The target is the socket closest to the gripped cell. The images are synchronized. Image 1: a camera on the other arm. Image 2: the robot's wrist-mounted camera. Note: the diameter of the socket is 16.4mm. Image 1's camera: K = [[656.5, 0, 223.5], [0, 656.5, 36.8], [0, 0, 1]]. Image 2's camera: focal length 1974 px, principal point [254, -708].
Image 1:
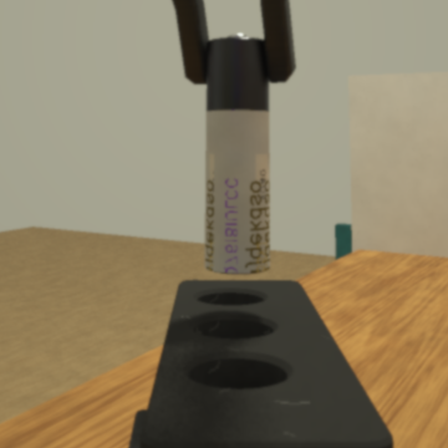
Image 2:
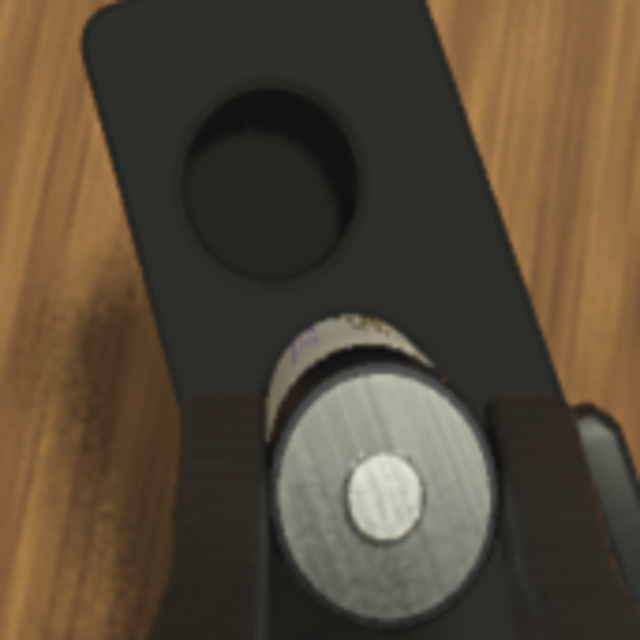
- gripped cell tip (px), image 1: [237, 268]
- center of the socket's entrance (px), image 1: [233, 325]
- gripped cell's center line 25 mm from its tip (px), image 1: [237, 151]
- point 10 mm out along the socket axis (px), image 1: [233, 274]
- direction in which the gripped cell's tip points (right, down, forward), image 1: [-0.01, 0.99, -0.16]
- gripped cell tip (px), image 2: [352, 411]
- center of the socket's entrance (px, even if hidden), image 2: [364, 491]
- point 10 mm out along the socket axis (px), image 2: [369, 507]
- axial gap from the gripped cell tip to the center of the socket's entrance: 0.0099 m
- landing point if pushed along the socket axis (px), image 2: [348, 400]
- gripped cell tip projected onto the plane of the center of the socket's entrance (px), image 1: [237, 316]
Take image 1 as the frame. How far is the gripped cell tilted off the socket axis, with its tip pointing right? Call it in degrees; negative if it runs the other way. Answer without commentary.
0
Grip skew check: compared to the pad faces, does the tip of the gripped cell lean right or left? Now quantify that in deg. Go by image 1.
0°
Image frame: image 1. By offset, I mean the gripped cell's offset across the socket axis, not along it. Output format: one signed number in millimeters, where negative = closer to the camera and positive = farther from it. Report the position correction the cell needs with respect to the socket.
-7.0
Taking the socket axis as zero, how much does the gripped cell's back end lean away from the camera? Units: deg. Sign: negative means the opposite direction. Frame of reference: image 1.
0
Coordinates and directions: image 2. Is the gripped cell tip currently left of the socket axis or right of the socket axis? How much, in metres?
0.0013 m left
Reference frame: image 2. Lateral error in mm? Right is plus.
-1.3 mm
